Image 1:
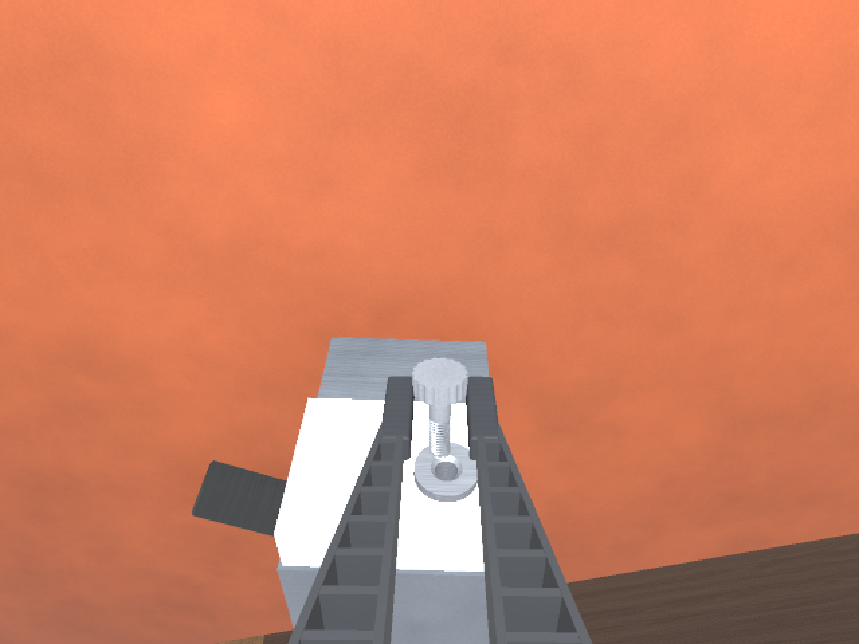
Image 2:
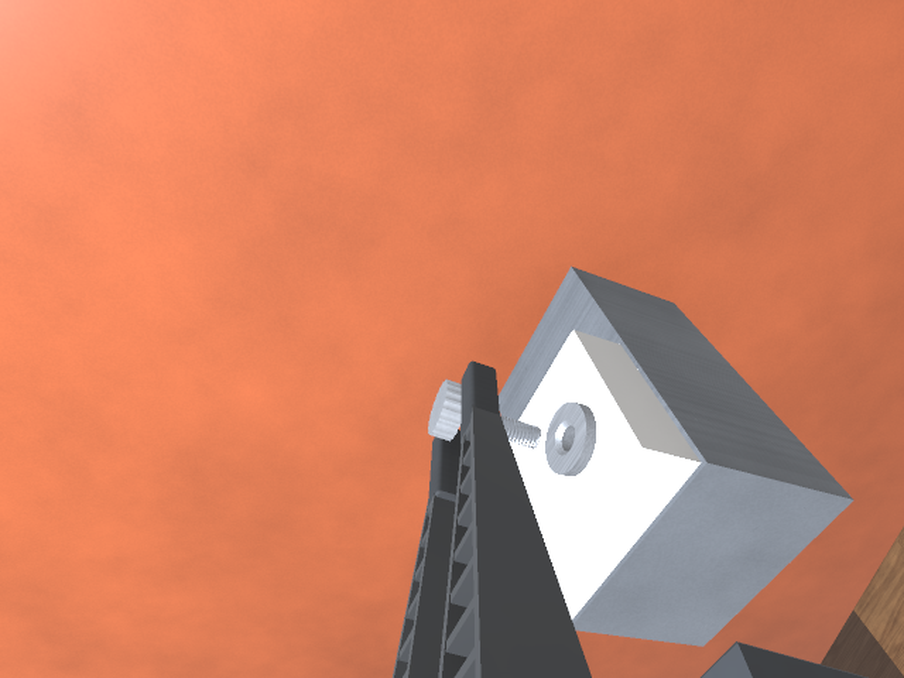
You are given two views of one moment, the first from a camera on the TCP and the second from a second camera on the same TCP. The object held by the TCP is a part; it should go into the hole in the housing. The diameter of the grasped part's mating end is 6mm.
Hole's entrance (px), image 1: (446, 467)
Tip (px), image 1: (439, 451)
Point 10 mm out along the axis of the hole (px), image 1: (448, 445)
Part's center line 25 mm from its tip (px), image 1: (439, 378)
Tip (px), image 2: (536, 438)
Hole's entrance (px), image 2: (564, 437)
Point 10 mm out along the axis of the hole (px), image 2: (531, 429)
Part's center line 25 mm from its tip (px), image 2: (444, 409)
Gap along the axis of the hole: 7.3 mm
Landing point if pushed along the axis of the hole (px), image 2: (560, 444)
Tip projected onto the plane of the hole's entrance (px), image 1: (438, 467)

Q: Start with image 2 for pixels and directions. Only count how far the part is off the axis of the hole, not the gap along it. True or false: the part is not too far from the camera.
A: False

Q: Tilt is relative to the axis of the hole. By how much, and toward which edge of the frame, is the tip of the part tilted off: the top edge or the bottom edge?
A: 4° toward the bottom edge

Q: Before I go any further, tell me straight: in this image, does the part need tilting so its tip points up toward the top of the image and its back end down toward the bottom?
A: Yes

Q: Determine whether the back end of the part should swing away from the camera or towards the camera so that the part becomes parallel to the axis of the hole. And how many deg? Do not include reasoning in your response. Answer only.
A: Towards, 9°

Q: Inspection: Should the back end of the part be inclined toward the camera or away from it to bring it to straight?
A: The back end should be inclined 9° toward the camera.

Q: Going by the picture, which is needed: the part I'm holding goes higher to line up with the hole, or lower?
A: higher

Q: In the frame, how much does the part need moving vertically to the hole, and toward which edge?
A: 1.9 mm, toward the top edge
